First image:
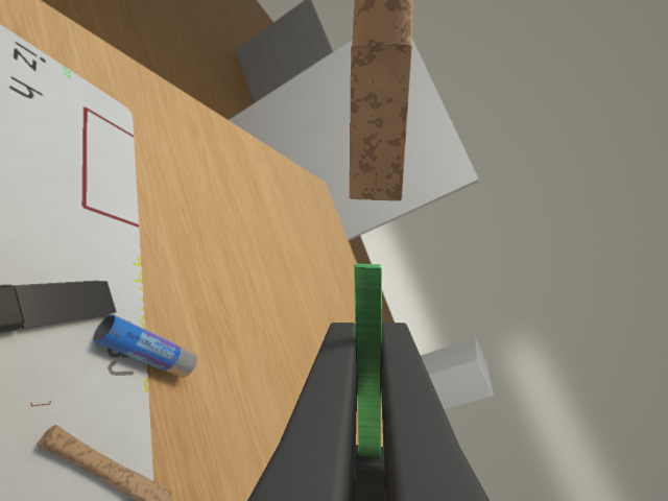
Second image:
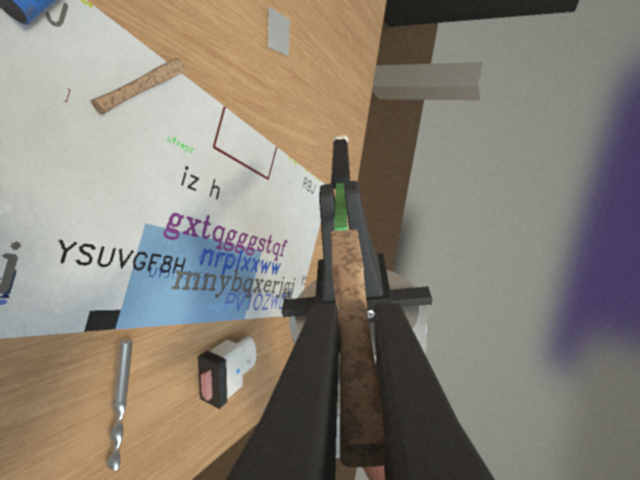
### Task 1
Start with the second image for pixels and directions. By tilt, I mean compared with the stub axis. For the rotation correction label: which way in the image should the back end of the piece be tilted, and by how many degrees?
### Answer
Left, 2.3°

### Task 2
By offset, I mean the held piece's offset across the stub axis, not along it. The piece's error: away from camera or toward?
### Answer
Toward the camera.

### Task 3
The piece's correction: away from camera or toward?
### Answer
Away from the camera.

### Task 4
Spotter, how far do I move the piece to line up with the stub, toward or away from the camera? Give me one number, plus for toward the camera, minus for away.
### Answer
-4.0 mm

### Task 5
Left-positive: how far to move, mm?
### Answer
1.3 mm

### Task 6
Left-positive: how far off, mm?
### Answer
-1.3 mm

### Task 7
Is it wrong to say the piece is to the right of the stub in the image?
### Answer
No
